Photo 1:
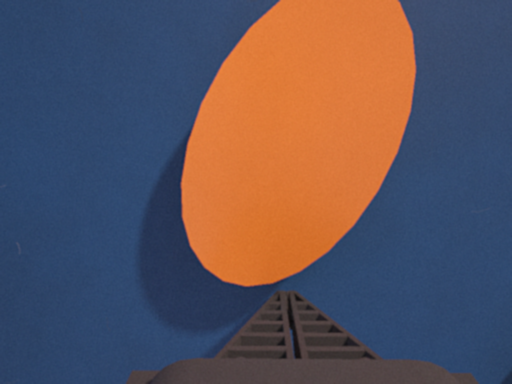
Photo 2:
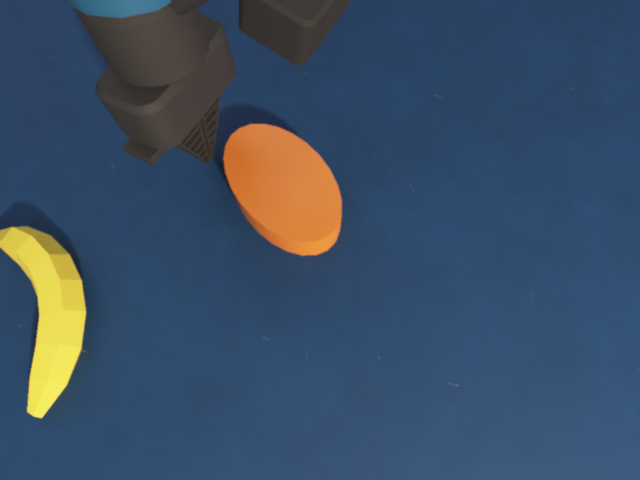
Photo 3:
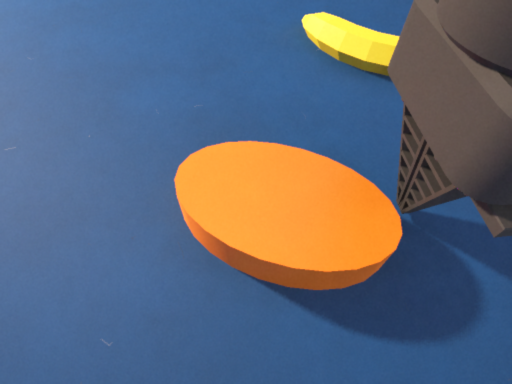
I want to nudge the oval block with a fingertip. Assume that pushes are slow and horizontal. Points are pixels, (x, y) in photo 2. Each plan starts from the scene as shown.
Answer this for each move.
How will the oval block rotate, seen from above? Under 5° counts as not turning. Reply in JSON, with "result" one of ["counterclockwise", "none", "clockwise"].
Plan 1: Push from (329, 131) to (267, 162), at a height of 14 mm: {"result": "counterclockwise"}
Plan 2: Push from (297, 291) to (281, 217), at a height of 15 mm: {"result": "none"}
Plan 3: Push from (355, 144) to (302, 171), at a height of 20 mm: {"result": "none"}
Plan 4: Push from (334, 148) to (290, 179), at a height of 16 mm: {"result": "none"}
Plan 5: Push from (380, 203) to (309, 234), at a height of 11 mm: {"result": "clockwise"}
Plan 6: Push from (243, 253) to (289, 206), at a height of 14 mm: {"result": "counterclockwise"}
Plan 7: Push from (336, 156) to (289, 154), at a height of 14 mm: {"result": "counterclockwise"}
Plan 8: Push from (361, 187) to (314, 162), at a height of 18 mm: {"result": "counterclockwise"}
